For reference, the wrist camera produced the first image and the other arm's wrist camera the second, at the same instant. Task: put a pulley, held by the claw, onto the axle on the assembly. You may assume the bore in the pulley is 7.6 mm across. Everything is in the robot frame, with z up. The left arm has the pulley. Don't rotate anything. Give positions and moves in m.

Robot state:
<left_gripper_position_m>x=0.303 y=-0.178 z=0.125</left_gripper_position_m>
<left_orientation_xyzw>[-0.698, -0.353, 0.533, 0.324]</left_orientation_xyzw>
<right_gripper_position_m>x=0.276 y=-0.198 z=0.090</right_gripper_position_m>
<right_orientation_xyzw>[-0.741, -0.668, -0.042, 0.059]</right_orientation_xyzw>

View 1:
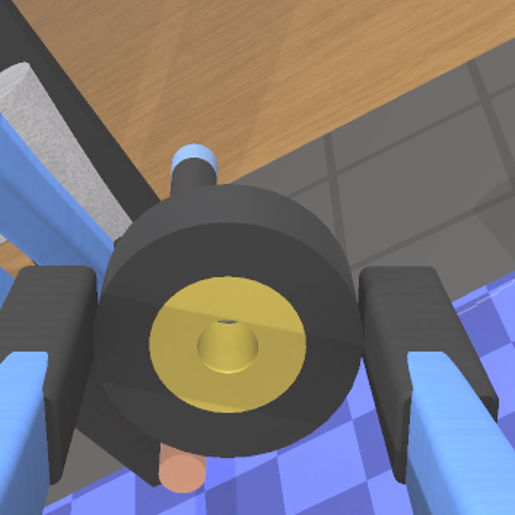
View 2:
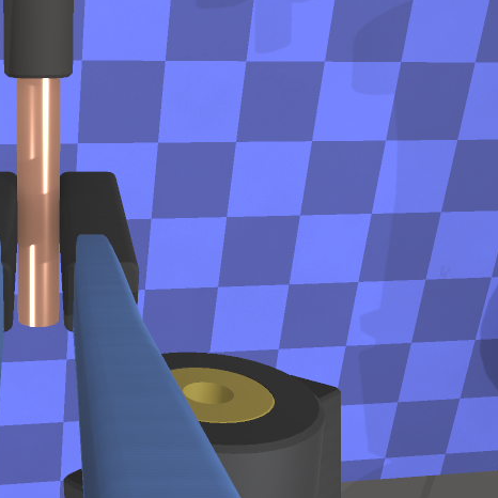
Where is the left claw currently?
x=0.303 y=-0.178 z=0.125
